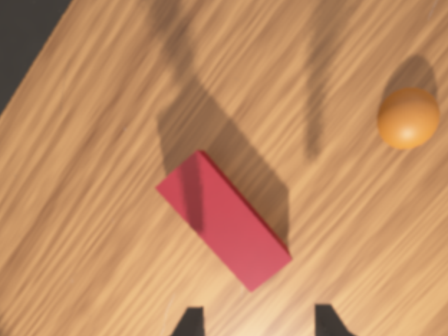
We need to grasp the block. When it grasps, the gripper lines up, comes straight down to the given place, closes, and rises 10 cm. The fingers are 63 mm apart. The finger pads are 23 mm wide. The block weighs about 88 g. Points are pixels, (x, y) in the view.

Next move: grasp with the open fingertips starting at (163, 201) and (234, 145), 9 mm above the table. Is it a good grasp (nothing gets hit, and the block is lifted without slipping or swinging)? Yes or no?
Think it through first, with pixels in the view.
Way in: clear.
The fingers overlap it by 19 mm from their tips.
Width at the pads: 36 mm
Once gripped, the pads press on it head-on.
Weight: about 88 g
Center of mass: (227, 220), 40 mm horizontally from the middle of where it's gripped
The pads can hold that.
Answer: Yes
